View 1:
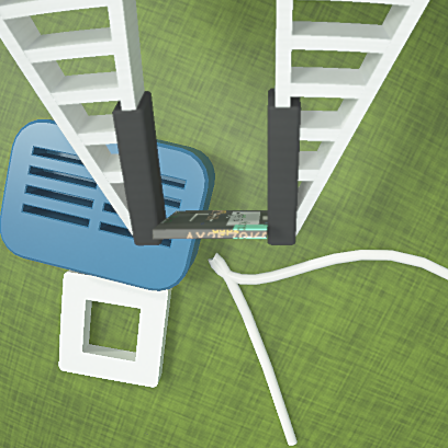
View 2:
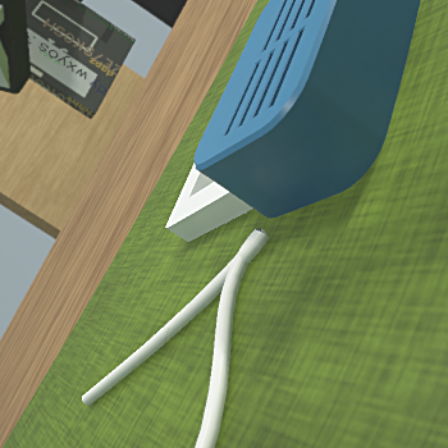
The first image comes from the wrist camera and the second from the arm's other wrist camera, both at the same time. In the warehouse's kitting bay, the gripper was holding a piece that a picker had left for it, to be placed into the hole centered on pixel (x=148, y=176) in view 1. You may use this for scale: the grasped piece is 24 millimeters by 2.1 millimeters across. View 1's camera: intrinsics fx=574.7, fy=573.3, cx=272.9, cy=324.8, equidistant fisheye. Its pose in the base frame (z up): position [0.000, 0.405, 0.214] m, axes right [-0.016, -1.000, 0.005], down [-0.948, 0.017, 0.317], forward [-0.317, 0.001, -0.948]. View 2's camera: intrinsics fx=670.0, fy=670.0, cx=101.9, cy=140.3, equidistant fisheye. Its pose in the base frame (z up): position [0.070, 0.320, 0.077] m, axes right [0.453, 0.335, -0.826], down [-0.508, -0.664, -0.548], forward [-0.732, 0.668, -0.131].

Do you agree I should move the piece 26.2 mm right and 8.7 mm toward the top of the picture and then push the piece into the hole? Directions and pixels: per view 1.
No. That move goes the wrong way. Twist the piece 15° clockwise, as seen from its rear end. Shift the piece 26.2 mm left and 8.7 mm toward the top of the picture. Then slide it straight in.
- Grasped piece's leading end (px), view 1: (221, 214)
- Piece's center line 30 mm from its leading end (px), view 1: (210, 232)
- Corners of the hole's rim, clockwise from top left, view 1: (113, 164), (185, 181), (183, 188), (111, 171)
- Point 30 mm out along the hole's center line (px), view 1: (125, 183)
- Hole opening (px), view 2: (286, 65)
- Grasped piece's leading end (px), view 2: (114, 77)
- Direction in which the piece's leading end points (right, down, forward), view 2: [0.83, 0.55, 0.13]
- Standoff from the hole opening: 32.0 mm
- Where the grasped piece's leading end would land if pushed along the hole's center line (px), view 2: (241, 164)
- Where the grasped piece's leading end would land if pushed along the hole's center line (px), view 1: (230, 201)
